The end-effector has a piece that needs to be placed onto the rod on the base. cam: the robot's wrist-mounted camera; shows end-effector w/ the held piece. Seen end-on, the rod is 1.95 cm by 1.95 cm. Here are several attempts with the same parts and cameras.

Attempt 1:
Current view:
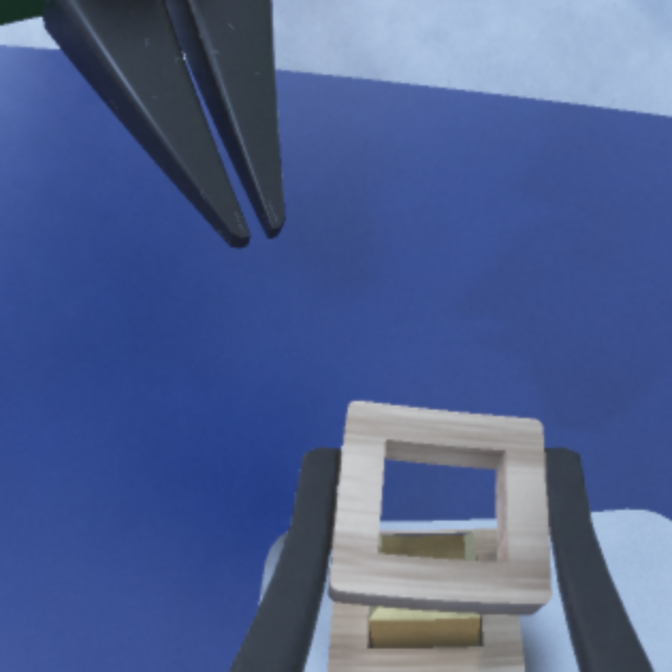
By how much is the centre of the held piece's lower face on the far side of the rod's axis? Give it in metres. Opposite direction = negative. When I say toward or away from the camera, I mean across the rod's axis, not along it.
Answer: 0.0048

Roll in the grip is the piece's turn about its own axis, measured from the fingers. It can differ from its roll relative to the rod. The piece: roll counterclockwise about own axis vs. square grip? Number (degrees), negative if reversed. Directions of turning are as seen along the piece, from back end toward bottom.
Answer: -1

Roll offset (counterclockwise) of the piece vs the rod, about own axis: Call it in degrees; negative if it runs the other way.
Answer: -2

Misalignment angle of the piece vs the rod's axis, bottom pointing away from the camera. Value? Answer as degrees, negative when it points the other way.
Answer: 15

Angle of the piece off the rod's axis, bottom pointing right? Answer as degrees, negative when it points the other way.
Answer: -10

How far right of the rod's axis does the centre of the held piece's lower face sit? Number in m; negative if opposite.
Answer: 0.0027

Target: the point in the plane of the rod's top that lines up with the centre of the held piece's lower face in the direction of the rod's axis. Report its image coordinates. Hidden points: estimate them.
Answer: (437, 548)

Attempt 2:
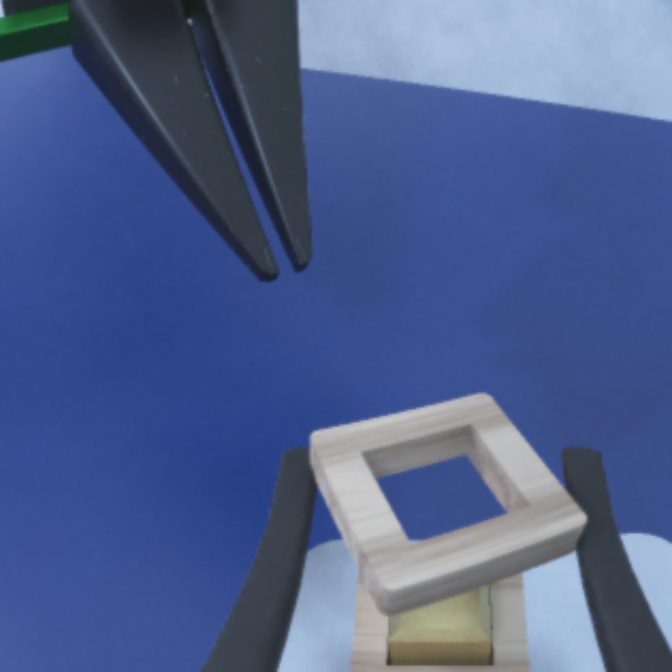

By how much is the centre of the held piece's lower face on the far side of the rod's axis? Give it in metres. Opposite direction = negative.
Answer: 0.0029

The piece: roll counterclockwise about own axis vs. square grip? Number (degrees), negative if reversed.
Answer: 26

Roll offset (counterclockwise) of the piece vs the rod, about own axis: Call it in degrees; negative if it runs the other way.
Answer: 25

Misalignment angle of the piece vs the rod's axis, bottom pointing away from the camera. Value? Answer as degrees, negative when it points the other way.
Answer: -5

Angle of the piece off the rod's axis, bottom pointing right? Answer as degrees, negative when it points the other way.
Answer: -6

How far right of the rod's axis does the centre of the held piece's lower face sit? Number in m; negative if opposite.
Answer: -0.0001

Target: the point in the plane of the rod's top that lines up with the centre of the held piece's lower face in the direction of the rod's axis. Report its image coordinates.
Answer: (439, 582)

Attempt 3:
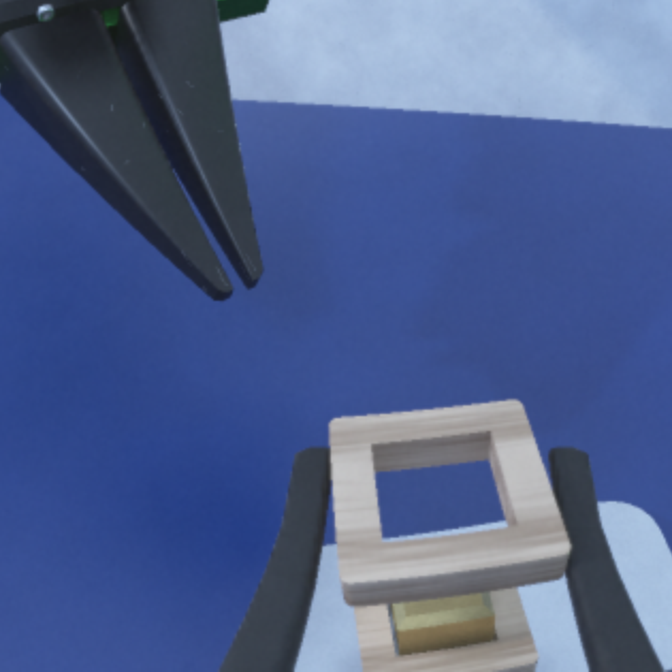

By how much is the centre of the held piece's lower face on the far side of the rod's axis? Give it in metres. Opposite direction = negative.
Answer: -0.0029

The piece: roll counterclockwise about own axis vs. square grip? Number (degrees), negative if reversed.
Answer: 9

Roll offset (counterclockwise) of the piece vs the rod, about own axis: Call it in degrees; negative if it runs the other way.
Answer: -2

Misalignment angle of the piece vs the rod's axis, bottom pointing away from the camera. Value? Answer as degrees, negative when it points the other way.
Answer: 0

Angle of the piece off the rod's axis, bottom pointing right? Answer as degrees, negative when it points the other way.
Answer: 0

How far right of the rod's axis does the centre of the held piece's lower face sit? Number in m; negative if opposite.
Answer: 0.0006

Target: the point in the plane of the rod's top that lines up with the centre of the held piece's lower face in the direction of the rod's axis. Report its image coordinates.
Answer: (440, 591)

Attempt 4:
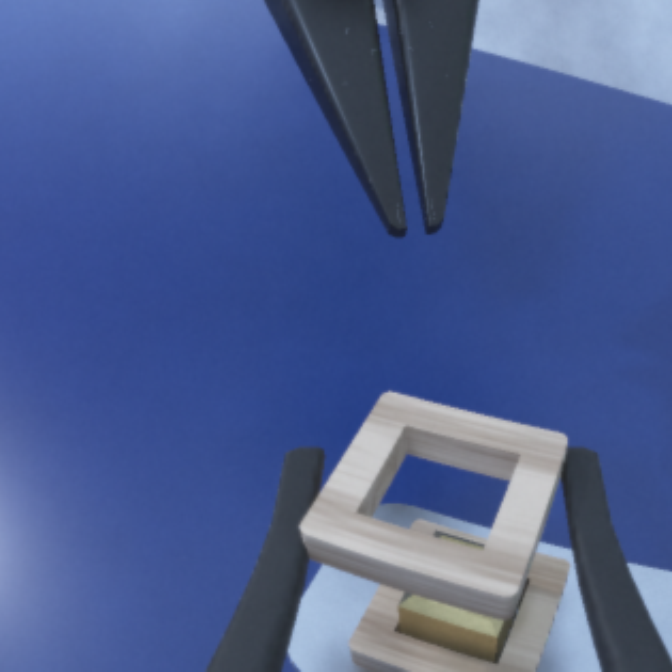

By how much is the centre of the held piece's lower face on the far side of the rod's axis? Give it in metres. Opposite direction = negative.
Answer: 0.0021

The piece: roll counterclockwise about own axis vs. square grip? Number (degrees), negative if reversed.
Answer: -20

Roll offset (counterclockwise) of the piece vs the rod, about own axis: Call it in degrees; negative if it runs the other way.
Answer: 1

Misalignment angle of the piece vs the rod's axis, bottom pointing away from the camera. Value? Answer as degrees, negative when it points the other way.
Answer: -1

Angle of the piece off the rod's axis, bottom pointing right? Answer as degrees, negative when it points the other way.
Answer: 0

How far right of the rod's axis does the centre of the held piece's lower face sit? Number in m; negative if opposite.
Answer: -0.0045

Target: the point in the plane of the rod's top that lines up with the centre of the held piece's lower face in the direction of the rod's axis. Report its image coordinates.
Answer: (441, 567)

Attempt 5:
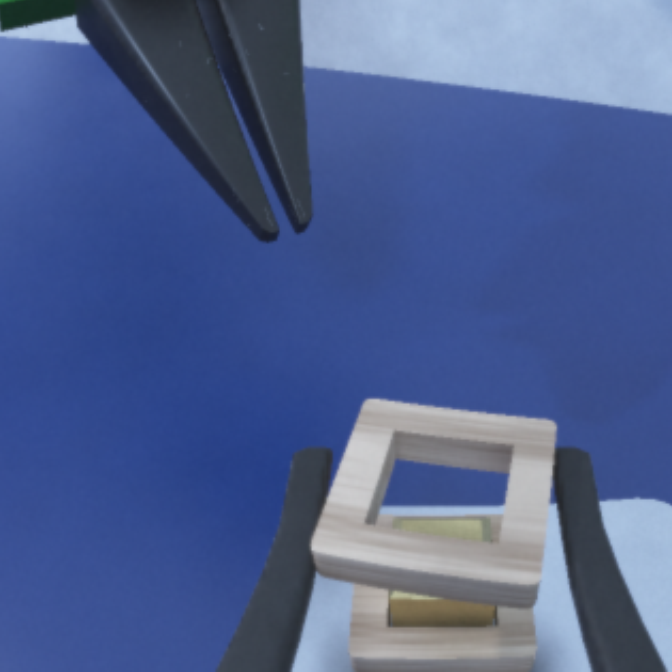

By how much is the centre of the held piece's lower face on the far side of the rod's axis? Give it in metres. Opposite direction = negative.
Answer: -0.0022

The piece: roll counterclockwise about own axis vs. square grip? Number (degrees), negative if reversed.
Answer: -10

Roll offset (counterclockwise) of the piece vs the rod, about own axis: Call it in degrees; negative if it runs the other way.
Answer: -11

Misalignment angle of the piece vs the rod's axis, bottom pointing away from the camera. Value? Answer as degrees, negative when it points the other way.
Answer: 0

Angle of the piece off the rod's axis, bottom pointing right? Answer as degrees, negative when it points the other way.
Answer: 0

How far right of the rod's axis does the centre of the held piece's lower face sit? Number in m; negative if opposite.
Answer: 0.0001

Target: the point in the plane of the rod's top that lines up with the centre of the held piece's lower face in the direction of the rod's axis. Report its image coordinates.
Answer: (442, 560)

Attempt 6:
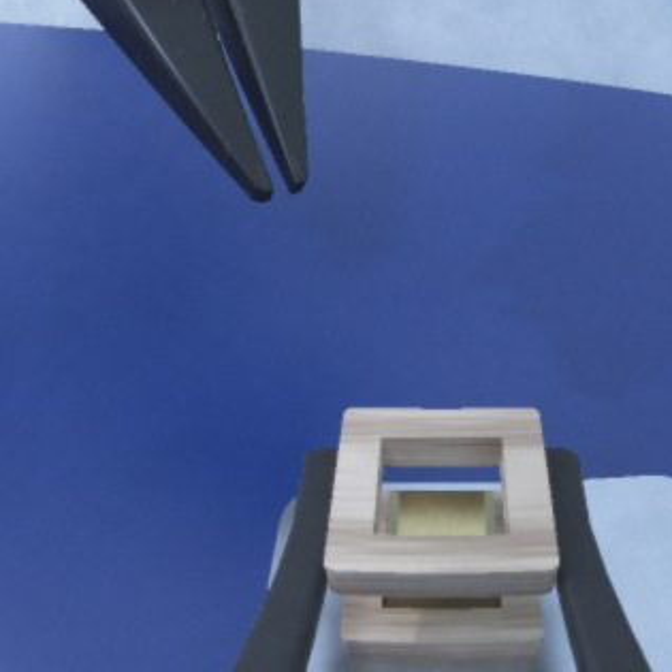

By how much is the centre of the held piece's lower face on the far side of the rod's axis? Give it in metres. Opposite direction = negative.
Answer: 0.0000

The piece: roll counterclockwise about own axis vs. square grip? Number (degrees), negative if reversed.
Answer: 0

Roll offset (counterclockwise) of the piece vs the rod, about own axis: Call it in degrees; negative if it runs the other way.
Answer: 0

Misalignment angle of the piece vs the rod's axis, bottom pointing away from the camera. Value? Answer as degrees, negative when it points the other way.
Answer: 0

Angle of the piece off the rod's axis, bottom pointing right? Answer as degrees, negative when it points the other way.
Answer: 0

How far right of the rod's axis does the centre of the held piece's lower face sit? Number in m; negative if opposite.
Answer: 0.0000

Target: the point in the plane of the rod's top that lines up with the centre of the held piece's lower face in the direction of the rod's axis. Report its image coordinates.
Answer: (441, 525)

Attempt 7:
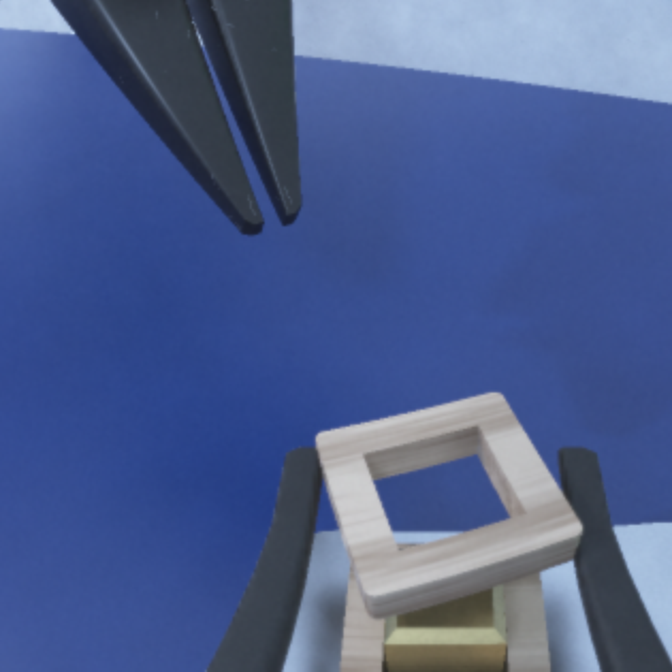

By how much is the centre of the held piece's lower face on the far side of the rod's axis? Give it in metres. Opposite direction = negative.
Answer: 0.0134

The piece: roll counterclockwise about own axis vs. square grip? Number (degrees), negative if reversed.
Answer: 19

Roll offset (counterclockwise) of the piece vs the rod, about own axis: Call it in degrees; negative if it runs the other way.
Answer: 19

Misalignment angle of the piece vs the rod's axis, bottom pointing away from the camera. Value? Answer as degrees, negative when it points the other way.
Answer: 0

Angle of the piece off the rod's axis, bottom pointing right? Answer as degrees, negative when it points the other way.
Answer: 0

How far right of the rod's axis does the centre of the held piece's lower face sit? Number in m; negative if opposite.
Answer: -0.0007

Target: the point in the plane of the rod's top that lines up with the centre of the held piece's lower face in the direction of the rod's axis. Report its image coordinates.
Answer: (441, 526)

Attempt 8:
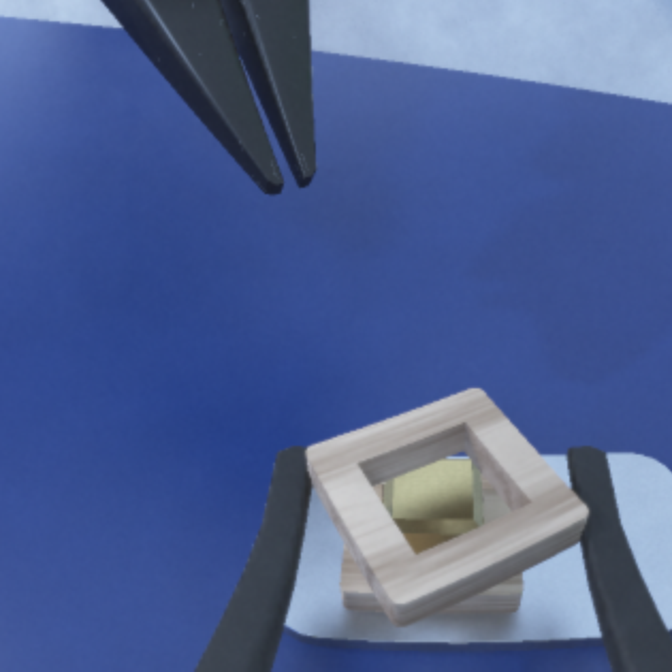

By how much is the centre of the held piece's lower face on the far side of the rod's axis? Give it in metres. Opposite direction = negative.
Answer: -0.0141

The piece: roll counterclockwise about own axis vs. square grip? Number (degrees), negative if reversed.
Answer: 29

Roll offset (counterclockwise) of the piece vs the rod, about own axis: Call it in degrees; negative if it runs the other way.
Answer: 29

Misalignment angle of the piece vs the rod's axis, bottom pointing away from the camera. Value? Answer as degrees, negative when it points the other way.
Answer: 0

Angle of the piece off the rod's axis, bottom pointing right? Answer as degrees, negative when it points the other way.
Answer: 0

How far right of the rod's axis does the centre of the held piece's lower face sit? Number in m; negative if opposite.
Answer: 0.0017

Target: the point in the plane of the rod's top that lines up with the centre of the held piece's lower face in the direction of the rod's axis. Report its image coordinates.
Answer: (440, 546)
